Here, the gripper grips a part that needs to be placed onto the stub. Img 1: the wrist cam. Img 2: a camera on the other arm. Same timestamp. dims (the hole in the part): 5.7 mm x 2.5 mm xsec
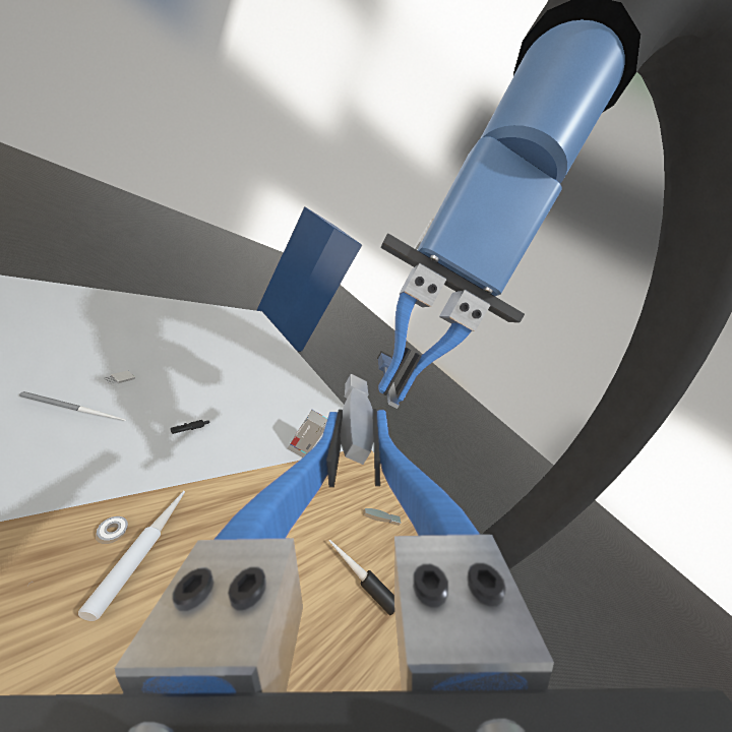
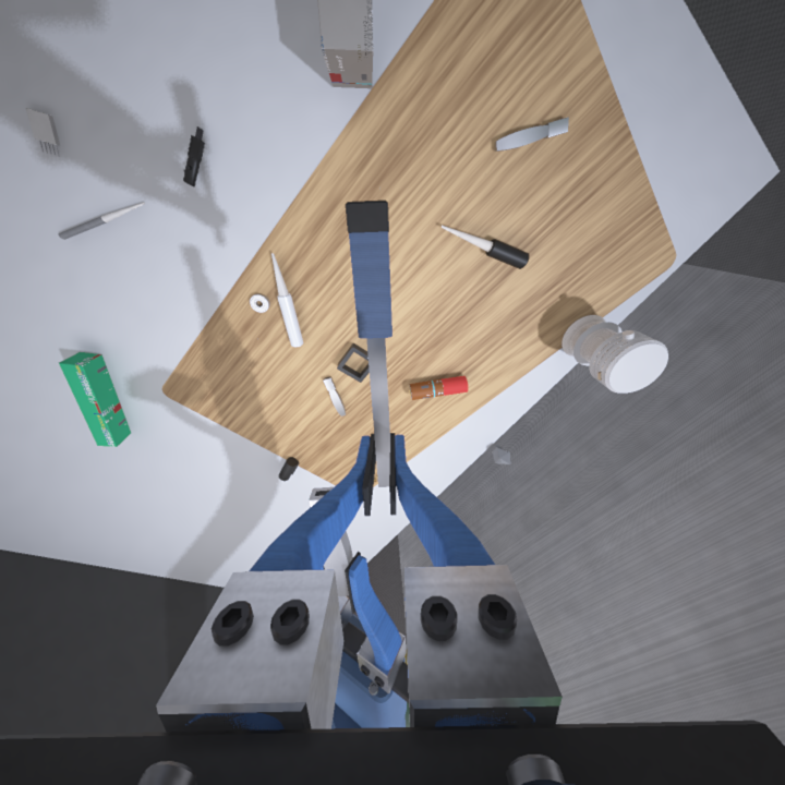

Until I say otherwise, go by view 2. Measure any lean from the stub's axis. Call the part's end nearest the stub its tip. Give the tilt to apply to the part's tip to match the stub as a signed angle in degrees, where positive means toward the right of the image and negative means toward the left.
+2.2°
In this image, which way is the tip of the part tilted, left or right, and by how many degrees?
Left, 2.2 degrees
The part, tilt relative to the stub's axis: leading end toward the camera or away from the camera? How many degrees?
away, 2.5°
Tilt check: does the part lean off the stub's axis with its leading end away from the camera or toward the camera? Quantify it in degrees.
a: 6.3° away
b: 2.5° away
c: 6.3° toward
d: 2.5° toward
b
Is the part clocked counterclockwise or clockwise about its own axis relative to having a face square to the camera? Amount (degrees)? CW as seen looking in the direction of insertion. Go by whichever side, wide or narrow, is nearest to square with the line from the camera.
counterclockwise, 21.7°
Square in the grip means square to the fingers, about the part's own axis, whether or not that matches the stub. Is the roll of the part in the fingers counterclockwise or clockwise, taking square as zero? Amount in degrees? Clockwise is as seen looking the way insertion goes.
clockwise, 30.5°
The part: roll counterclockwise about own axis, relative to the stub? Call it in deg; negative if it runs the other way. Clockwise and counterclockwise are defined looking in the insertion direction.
-0.4
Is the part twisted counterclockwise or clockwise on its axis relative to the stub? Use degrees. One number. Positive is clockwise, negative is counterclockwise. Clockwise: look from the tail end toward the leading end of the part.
0.4
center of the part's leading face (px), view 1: [356, 382]
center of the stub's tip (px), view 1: [393, 405]
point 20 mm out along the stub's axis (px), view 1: [397, 424]
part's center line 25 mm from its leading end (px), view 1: [356, 404]
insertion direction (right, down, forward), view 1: [0.01, -0.28, 0.96]
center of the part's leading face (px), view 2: [322, 493]
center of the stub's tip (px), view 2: [385, 484]
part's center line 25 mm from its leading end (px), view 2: [333, 539]
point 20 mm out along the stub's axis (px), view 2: [388, 521]
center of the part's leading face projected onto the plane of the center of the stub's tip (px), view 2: [322, 491]
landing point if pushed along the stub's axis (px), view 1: [356, 382]
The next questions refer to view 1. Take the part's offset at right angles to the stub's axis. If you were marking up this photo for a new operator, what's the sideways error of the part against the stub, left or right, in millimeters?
Left, 19.1 mm
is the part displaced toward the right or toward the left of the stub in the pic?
toward the left
